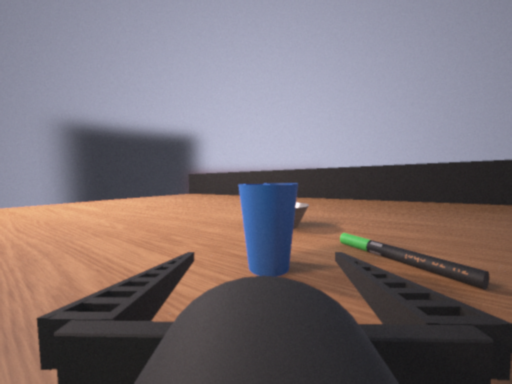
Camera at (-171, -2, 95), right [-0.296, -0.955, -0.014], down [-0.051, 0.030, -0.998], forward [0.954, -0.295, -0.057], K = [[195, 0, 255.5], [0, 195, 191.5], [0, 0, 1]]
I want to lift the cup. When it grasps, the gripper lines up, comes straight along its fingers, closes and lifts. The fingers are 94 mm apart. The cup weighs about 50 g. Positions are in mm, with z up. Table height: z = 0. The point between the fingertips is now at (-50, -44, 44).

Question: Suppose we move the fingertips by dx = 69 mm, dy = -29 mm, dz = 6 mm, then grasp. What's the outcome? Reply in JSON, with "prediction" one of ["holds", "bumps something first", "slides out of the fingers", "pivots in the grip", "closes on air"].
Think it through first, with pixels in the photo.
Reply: Open fingertips: (223, 223) and (313, 222)
Their height above the table: 50 mm
Way in: clear.
The fingers overlap it by 21 mm from their tips.
Width at the pads: 52 mm
Once gripped, the pads press on it about 10° from head-on.
Weight: about 50 g
Center of mass: (268, 227)
The pads can hold that.
Answer: {"prediction": "holds"}
